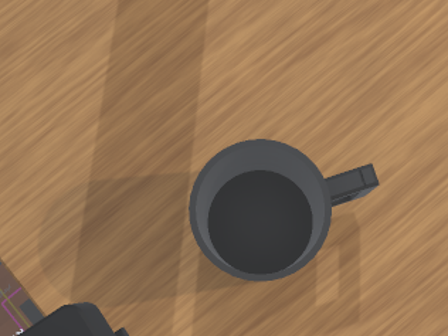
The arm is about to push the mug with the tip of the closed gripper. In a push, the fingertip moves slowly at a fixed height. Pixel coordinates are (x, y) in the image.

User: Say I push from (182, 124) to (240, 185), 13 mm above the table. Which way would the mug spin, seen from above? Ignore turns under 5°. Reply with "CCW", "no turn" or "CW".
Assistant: no turn
